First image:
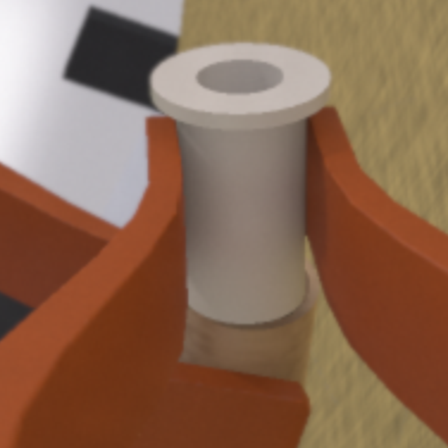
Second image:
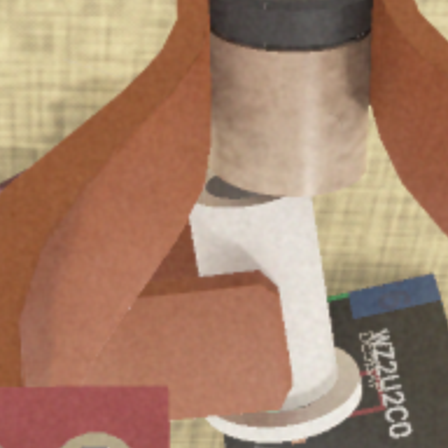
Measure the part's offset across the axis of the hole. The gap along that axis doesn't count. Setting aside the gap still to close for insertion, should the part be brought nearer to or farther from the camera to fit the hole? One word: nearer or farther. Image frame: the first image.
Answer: farther
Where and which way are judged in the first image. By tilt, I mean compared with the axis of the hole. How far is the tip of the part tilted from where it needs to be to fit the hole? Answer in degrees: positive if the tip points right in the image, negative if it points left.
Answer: +5.5°
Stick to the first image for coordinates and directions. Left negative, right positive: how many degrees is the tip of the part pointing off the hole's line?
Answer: 5.5°
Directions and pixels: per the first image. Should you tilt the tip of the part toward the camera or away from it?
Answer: away
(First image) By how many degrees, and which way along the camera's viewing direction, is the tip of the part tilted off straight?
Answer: 8.2° toward the camera
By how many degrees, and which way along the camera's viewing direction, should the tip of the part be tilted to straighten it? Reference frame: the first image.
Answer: 8.2° away from the camera
